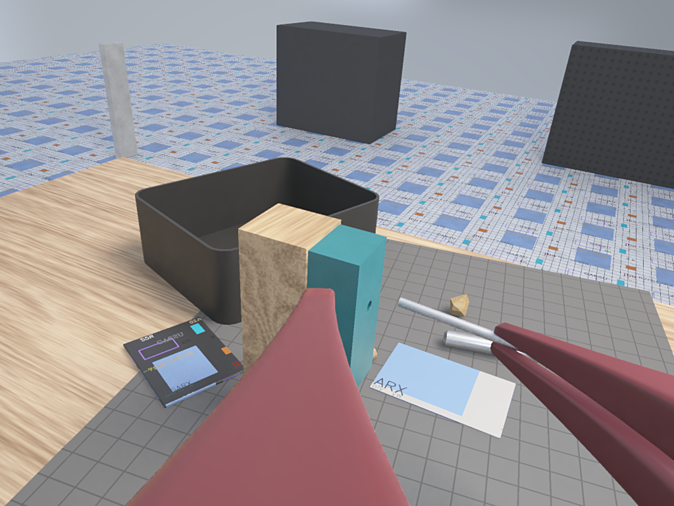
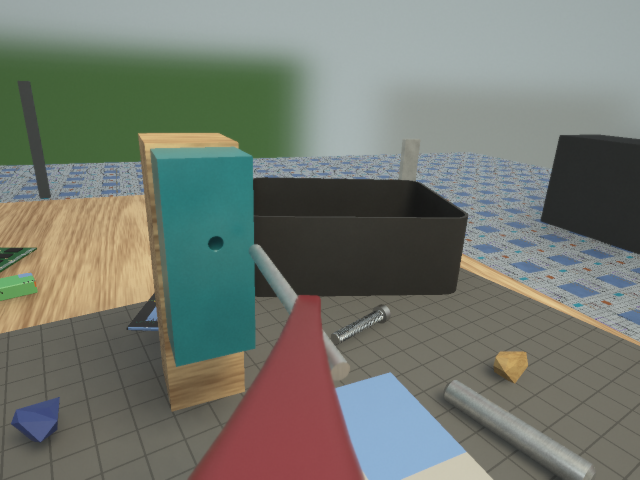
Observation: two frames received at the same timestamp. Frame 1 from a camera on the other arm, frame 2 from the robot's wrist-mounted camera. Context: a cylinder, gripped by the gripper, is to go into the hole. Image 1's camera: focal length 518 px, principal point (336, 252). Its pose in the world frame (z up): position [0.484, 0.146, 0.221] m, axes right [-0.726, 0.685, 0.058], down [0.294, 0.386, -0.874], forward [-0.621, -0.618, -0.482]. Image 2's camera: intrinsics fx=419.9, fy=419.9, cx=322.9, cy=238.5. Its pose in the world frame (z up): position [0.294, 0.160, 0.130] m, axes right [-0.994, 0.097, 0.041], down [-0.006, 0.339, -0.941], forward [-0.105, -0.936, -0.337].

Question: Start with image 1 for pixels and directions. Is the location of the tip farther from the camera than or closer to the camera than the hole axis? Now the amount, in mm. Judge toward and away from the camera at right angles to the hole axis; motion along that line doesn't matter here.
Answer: 10 mm farther
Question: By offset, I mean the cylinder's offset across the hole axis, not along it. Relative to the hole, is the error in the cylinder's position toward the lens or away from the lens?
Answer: Away from the lens
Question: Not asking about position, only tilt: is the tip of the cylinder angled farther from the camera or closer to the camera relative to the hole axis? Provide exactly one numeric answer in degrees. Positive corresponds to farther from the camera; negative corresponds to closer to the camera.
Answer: 0
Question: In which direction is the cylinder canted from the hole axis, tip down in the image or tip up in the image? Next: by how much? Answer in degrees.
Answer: 3° up
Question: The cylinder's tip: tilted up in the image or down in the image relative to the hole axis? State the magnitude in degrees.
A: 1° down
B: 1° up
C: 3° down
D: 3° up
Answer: D
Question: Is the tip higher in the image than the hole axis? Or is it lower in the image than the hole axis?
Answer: higher
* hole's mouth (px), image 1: (369, 306)
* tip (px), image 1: (399, 301)
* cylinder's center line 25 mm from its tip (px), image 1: (446, 319)
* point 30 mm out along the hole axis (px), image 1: (426, 324)
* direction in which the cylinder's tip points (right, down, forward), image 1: [-0.88, -0.31, 0.37]
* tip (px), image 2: (255, 250)
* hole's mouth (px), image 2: (215, 243)
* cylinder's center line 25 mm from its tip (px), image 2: (276, 280)
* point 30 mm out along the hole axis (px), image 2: (236, 274)
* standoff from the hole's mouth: 12 mm
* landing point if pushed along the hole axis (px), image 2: (246, 240)
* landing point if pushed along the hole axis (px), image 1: (378, 295)
